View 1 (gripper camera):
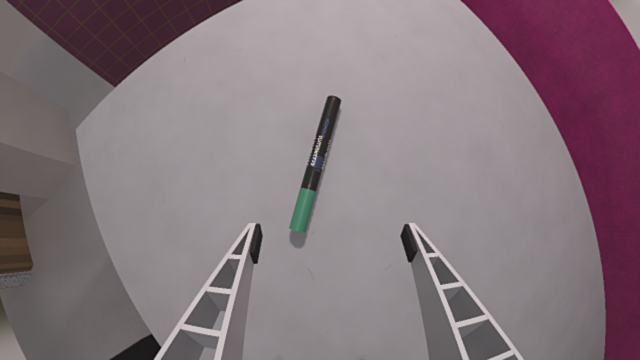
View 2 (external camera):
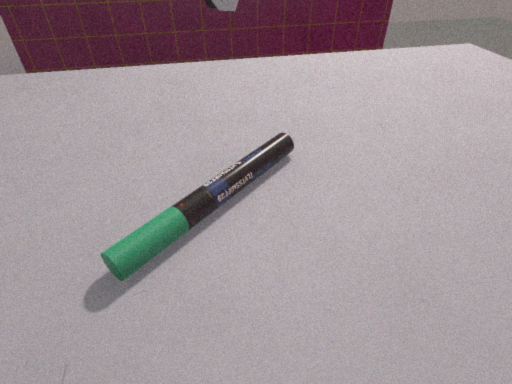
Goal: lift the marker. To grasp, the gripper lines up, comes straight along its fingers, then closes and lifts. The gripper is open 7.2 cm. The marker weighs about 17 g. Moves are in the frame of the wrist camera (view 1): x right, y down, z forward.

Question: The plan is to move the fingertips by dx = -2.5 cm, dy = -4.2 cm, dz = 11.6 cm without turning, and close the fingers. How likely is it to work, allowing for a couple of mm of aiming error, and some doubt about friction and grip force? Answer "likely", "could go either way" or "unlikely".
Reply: could go either way
